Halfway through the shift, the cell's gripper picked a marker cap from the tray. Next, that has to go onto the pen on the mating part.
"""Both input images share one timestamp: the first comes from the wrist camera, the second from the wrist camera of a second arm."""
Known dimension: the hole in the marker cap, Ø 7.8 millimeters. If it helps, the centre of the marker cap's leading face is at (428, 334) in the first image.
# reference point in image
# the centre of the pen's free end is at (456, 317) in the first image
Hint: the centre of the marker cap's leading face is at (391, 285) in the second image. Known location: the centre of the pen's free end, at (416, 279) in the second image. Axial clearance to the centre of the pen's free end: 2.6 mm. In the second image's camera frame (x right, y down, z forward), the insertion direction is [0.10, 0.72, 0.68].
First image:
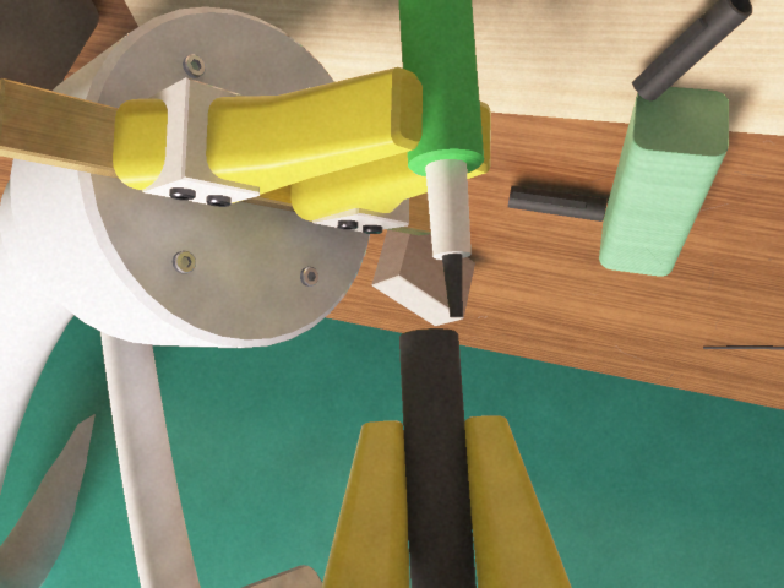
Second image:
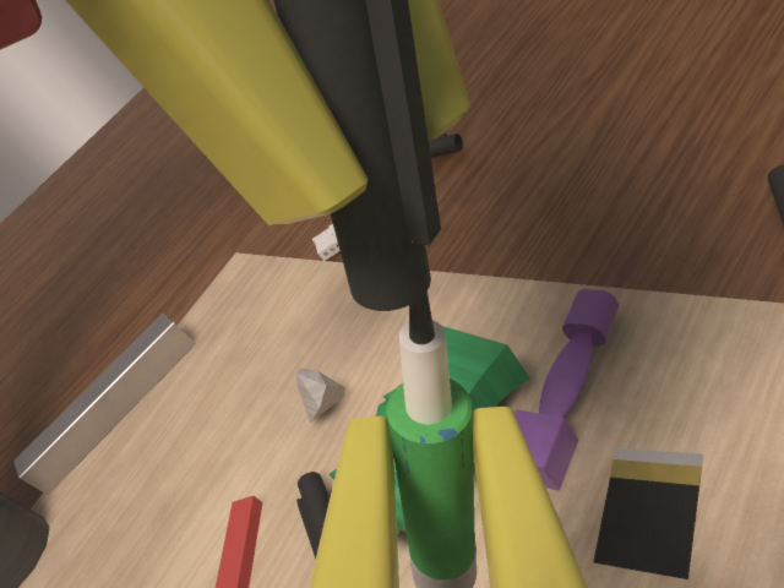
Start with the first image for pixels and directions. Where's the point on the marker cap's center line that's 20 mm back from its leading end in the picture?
(435, 457)
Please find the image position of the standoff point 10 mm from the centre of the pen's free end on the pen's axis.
(460, 377)
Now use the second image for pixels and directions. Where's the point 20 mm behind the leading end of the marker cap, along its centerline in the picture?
(359, 138)
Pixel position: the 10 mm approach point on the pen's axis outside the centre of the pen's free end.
(410, 216)
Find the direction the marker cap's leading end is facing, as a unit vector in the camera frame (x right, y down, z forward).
[0.17, 0.75, 0.63]
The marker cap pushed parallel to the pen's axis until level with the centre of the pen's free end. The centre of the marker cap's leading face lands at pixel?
(392, 300)
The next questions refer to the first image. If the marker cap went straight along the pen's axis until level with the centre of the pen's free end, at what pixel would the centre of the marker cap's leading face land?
(427, 318)
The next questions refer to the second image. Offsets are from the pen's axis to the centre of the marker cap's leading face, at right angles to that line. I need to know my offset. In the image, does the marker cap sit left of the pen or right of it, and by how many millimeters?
Left of it, 3.3 mm
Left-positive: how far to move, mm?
-3.3 mm
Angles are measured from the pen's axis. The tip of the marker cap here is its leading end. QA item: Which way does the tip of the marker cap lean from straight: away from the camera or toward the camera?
The tip leans 4° toward the camera.
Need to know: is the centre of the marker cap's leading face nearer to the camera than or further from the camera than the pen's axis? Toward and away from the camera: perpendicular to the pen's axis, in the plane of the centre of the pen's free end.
Nearer
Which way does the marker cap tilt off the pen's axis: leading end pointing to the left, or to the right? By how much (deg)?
4° right
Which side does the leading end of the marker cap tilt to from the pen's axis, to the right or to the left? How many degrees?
4° right
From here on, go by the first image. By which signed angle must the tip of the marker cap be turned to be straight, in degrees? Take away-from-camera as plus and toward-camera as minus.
-5°
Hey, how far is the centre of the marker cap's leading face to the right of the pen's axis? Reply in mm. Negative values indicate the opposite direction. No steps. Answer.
-4.8
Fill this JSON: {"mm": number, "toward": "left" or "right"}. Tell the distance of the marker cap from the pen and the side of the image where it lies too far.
{"mm": 4.8, "toward": "left"}
